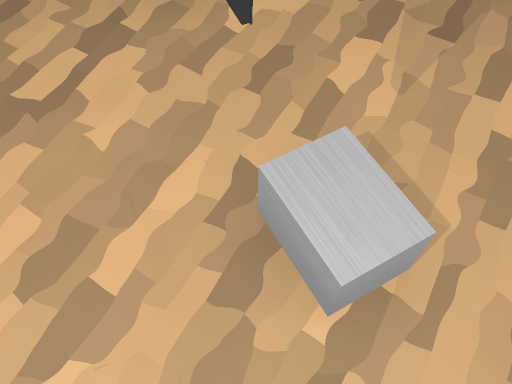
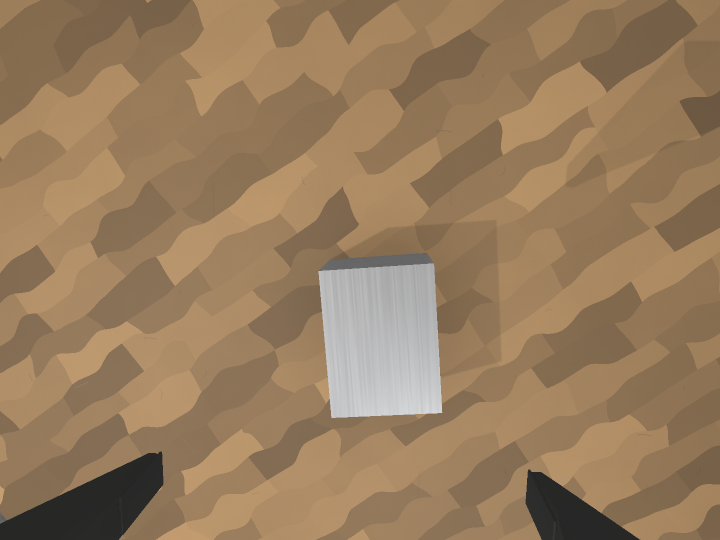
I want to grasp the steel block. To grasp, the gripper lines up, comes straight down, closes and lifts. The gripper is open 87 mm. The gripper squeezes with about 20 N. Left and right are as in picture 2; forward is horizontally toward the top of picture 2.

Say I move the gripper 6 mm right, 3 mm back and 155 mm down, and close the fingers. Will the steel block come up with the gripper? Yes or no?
Yes

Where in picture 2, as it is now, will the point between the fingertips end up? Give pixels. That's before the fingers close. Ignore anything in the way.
(378, 324)
